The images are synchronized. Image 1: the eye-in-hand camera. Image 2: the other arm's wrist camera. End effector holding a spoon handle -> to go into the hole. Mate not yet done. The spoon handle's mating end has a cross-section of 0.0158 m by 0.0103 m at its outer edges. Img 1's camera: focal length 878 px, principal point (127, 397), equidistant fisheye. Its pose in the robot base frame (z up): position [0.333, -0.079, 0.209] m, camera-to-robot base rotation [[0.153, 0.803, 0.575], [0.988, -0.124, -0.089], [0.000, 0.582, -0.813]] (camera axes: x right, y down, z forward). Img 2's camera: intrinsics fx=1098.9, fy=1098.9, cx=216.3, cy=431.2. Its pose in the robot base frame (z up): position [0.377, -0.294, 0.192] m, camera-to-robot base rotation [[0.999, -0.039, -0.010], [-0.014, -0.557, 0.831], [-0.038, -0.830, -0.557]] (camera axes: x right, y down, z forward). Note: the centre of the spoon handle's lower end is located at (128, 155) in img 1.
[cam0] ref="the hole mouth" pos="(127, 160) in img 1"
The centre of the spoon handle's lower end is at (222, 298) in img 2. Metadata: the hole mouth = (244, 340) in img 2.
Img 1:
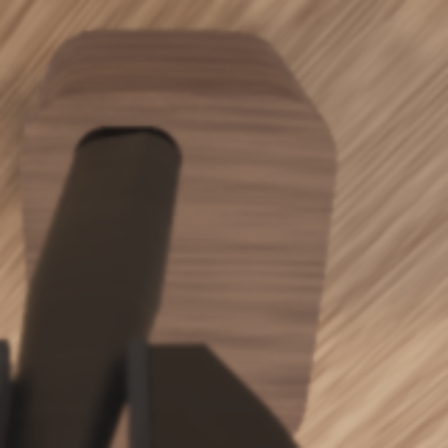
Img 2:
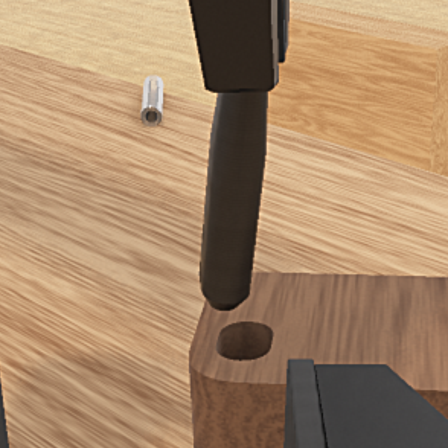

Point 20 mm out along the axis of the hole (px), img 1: (127, 210)
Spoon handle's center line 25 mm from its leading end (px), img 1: (105, 248)
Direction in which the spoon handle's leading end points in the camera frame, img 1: [0.12, -0.68, 0.72]
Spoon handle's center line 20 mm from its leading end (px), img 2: (231, 215)
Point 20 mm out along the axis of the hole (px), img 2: (242, 255)
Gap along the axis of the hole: 10 mm
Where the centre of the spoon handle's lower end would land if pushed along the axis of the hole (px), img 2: (224, 339)
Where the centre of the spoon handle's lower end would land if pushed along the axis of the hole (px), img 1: (128, 134)
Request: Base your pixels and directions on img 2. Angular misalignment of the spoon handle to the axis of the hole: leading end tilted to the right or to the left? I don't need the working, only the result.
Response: Left
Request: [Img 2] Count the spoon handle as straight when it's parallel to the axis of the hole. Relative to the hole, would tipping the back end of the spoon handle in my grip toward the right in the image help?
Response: No
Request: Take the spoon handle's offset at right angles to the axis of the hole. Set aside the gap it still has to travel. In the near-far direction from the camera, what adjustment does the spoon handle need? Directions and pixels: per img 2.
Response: Move it nearer the camera.
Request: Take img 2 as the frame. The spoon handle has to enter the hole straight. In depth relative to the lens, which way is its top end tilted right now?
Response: Toward the lens
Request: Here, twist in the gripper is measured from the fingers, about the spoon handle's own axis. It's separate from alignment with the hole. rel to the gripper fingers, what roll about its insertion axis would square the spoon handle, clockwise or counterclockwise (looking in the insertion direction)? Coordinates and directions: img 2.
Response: clockwise
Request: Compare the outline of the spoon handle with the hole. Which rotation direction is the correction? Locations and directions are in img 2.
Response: Clockwise
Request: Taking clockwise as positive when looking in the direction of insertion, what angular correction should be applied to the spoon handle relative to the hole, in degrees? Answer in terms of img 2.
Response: 13°
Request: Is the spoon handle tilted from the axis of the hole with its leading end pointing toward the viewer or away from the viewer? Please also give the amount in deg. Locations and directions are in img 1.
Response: 8° toward
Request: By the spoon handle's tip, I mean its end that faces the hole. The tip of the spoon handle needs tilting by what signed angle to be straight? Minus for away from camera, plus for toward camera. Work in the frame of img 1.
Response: -8°
